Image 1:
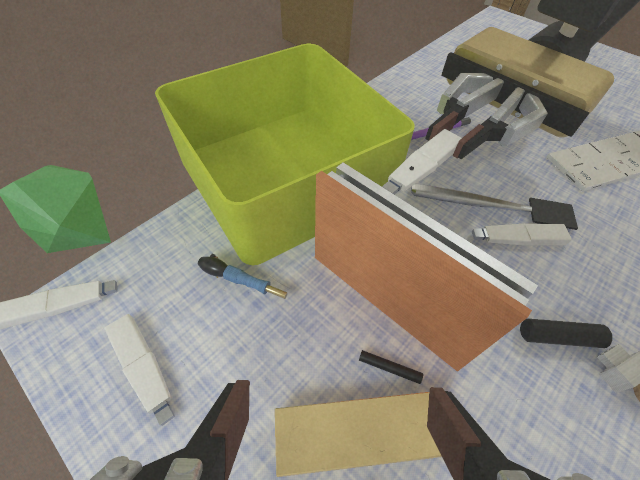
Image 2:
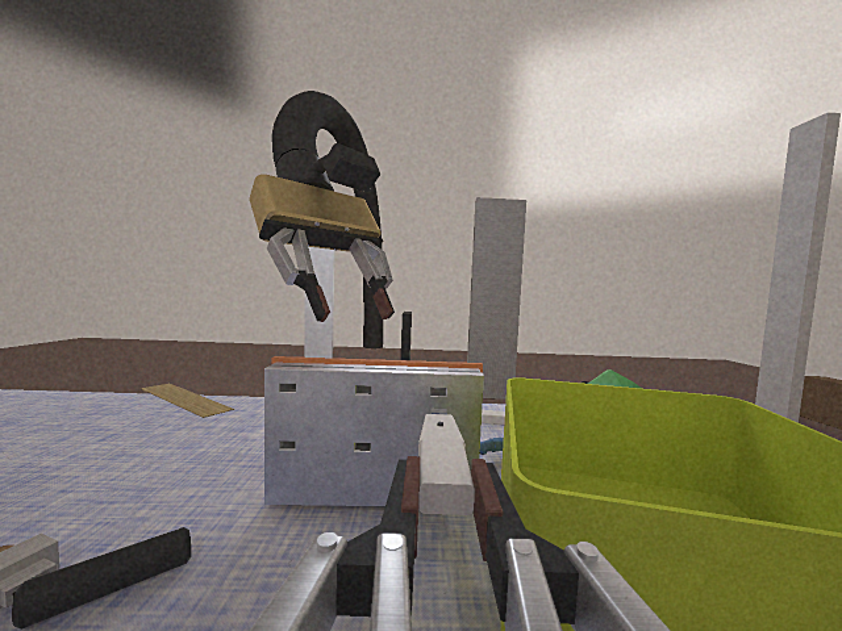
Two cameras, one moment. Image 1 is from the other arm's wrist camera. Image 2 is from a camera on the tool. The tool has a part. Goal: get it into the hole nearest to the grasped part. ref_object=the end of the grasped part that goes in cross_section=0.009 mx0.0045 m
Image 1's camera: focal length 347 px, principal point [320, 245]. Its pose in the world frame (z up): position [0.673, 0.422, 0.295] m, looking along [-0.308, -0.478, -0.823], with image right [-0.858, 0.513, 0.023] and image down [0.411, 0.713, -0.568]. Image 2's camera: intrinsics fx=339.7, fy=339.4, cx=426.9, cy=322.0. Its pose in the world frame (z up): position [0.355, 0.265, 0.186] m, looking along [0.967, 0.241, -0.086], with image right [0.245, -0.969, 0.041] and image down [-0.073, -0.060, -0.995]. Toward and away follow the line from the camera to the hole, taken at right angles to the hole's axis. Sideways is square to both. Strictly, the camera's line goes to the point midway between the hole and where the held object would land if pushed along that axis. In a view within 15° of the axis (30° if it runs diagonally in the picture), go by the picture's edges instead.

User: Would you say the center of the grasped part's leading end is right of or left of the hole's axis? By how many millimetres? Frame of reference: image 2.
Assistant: left, 2.7 mm
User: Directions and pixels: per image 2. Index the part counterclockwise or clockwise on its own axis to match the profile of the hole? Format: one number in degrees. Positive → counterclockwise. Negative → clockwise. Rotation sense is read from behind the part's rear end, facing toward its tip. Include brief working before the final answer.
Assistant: Across its tip, its midline runs from [430, 411] to [445, 412]
Matched to the hole, that would run from [430, 411] to [445, 412]
So it's rolled about 0°
Answer: 0
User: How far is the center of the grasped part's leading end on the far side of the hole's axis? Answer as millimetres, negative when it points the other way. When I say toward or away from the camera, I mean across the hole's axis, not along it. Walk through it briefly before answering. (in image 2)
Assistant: Image 2: tip at [438, 412], hole at [438, 392]
Image 1: tip at [386, 192], hole at [373, 195]
Let g be the gap along the axis, d the offset away from image 2's camera, and s the offset to the right in image 2
s ≈ -2.7 mm
In image 2 it looks 10.9 mm out along the axis: 0.29 g + 0.96 d + 0.02 s = 10.9
In image 1 it looks 8.2 mm out along the axis: 0.79 g - 0.6 d - 0.11 s = 8.2
Solving: g = 15.2 mm, d = 6.8 mm
Answer: 6.8
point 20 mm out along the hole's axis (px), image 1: [391, 180]
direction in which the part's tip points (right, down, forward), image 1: [-0.70, 0.57, -0.42]
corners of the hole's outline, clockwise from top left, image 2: [431, 388], [446, 388], [446, 396], [430, 396]
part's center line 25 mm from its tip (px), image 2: [439, 429]
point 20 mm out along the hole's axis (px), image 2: [441, 402]
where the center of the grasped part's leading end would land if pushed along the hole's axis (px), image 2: [436, 403]
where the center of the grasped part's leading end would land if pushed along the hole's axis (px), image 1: [373, 203]
